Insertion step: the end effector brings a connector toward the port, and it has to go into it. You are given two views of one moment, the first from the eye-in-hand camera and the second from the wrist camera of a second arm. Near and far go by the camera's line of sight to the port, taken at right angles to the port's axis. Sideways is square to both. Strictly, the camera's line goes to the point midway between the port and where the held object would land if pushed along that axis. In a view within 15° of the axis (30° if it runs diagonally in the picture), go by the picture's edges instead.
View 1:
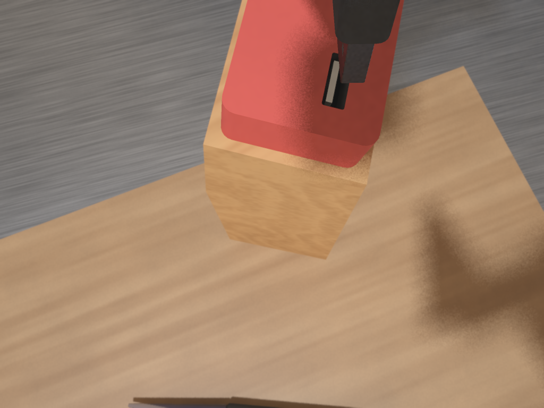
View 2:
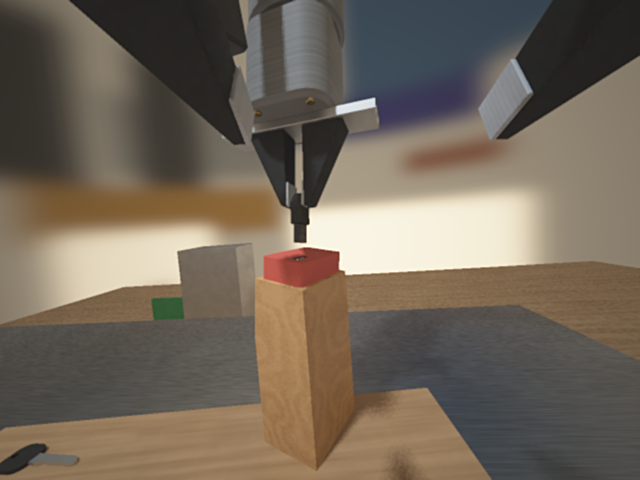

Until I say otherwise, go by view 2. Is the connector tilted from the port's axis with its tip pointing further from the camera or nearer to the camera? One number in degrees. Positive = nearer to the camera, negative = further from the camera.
+11.6
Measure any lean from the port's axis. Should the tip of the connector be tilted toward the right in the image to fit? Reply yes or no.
no
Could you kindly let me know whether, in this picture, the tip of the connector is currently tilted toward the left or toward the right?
The tip is tilted toward the right.
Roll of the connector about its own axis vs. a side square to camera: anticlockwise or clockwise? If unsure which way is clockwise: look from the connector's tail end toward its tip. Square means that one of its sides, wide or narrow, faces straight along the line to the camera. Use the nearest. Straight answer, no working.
clockwise
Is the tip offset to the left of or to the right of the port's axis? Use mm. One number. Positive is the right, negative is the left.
-0.1
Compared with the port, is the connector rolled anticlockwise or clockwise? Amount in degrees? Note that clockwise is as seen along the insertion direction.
12.8 deg anticlockwise
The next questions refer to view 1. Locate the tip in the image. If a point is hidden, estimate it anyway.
(350, 57)
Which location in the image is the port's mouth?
(338, 80)
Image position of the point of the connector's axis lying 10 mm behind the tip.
(357, 19)
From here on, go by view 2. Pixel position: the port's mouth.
(300, 257)
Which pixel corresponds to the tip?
(300, 242)
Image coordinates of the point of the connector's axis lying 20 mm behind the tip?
(300, 212)
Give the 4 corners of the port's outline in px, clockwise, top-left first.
(291, 258), (302, 255), (308, 256), (297, 259)
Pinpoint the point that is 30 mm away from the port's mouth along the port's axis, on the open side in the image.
(301, 211)
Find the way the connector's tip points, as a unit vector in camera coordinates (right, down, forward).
[0.02, 1.00, -0.06]
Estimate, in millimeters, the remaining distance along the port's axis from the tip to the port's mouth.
9.8 mm
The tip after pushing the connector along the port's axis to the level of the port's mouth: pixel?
(300, 257)
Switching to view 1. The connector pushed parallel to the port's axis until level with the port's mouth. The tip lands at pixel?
(338, 81)
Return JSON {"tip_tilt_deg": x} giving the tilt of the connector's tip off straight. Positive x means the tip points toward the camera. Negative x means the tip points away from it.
{"tip_tilt_deg": 5.9}
